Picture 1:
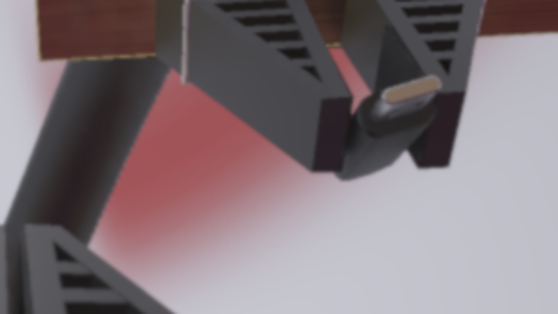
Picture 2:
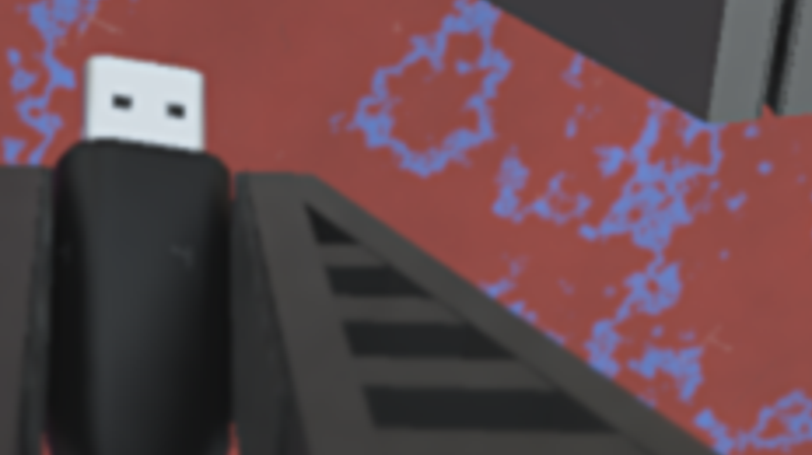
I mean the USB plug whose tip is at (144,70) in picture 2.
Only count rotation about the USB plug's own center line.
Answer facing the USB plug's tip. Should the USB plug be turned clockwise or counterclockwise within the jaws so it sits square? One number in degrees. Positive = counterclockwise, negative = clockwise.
-15

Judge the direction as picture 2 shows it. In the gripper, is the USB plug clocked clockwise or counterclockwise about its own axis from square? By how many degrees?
15 degrees clockwise

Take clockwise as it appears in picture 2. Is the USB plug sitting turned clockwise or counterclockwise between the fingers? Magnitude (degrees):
15 degrees clockwise

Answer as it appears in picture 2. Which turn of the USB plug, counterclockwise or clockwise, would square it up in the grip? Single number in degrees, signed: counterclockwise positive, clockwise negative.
15
